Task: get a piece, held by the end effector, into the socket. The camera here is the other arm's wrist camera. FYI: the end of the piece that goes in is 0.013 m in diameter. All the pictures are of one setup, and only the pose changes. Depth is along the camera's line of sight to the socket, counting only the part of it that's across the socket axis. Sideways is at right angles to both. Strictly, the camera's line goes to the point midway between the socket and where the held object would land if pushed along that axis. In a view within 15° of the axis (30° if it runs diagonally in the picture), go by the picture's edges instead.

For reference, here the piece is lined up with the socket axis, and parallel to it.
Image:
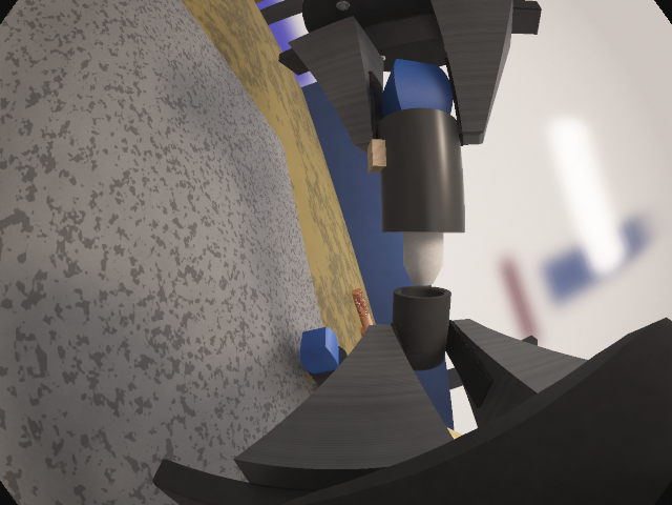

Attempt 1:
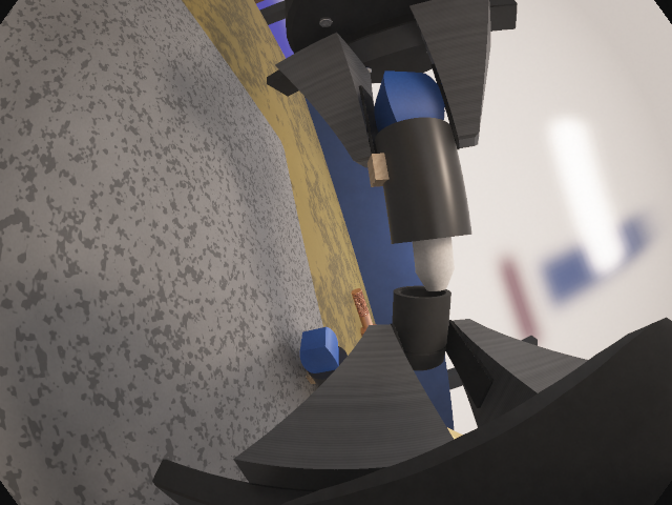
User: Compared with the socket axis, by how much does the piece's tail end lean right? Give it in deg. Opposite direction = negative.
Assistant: -7

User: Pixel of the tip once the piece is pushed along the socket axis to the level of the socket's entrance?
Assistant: (436, 290)

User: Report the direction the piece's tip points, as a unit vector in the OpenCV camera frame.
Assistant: [0.12, 0.99, 0.01]

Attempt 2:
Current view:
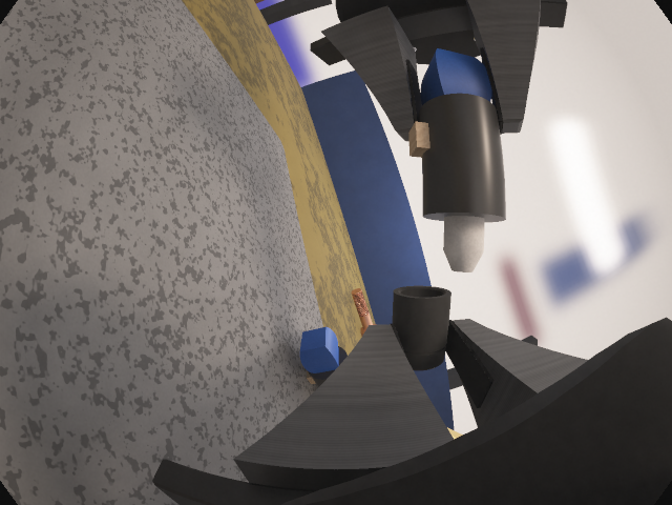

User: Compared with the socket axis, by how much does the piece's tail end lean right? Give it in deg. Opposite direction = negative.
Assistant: 2

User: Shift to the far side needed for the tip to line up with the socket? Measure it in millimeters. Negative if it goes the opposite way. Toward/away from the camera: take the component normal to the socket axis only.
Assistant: 1

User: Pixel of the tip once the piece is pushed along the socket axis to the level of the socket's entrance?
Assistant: (460, 293)

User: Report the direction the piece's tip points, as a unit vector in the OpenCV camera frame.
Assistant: [-0.04, 1.00, 0.04]

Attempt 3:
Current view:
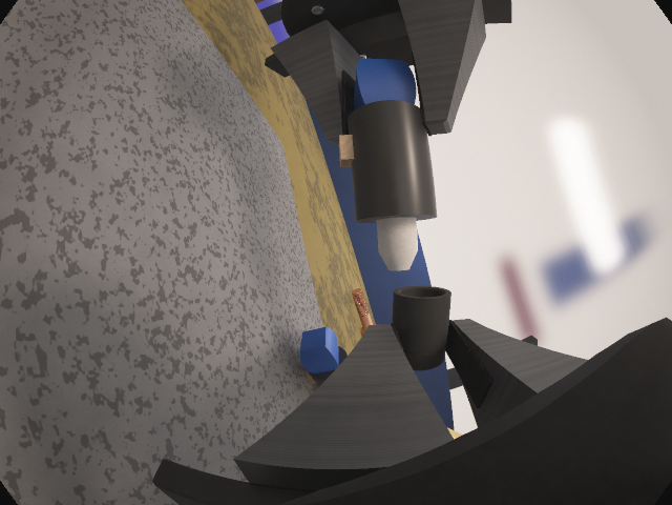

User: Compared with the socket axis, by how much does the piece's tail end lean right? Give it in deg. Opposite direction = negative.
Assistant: -3

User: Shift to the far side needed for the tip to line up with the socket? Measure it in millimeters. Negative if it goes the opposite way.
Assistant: -1

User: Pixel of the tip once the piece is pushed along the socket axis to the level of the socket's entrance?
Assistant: (398, 290)

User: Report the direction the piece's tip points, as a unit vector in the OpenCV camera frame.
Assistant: [0.06, 1.00, 0.03]
